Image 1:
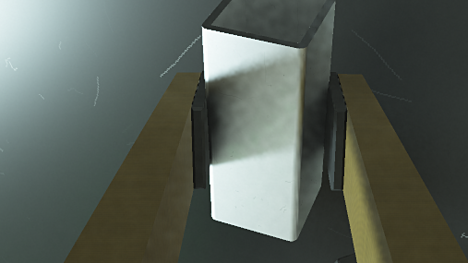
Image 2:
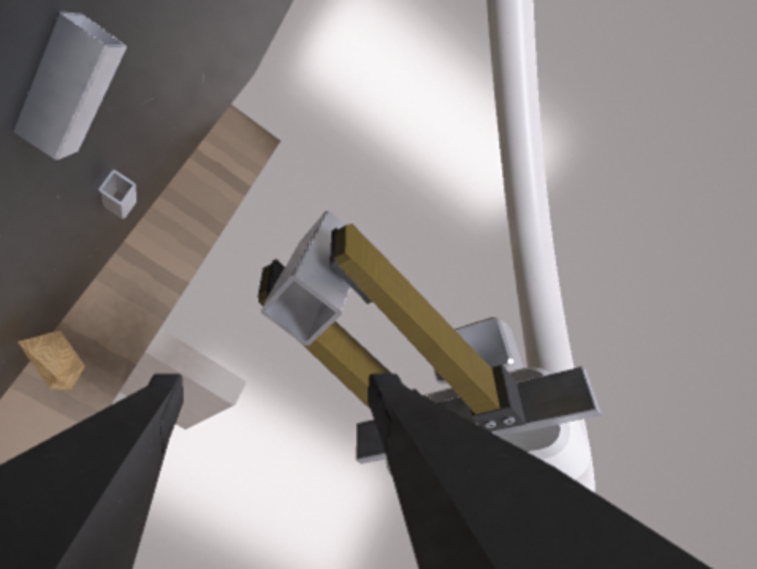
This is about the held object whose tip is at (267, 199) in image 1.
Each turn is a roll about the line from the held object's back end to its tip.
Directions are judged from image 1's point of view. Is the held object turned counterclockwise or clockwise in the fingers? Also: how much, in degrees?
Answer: Clockwise, 20°

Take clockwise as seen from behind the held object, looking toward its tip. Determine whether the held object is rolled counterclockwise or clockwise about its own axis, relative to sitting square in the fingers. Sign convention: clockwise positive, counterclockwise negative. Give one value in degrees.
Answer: 20

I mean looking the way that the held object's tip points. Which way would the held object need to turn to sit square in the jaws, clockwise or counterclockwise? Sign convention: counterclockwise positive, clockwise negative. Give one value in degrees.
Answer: 20

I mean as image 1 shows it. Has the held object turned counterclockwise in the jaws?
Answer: No
